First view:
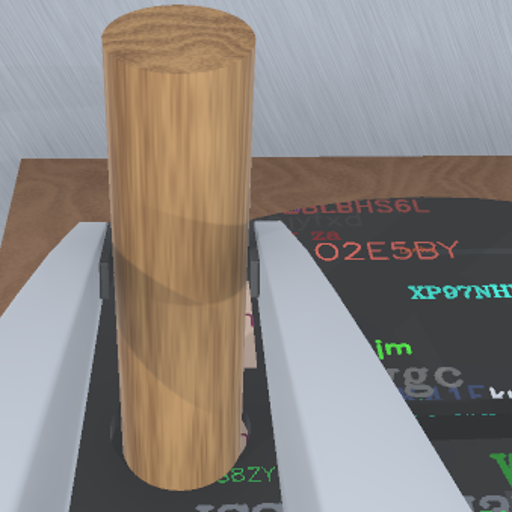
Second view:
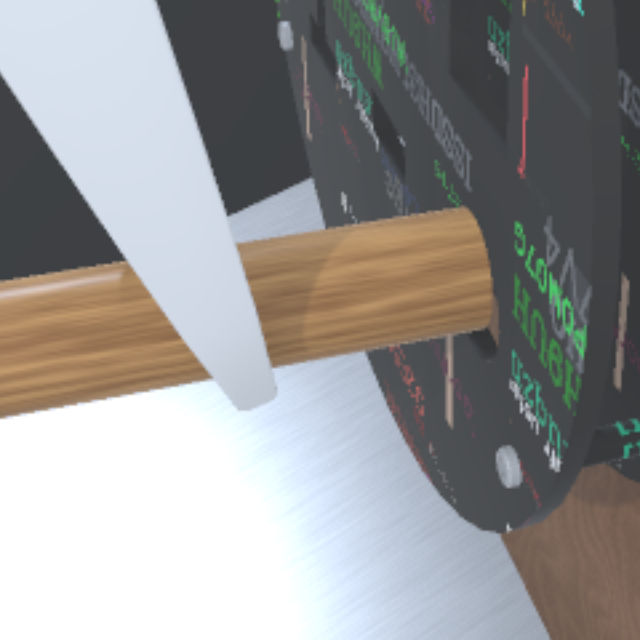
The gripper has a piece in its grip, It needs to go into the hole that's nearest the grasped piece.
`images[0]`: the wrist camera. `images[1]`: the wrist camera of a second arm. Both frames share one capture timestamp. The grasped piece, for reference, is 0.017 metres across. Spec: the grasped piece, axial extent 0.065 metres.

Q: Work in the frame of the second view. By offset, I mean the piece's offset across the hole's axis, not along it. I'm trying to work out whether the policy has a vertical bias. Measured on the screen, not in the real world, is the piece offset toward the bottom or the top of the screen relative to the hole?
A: Top
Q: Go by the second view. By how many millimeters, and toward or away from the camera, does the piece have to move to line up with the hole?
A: 2.0 mm away from the camera.
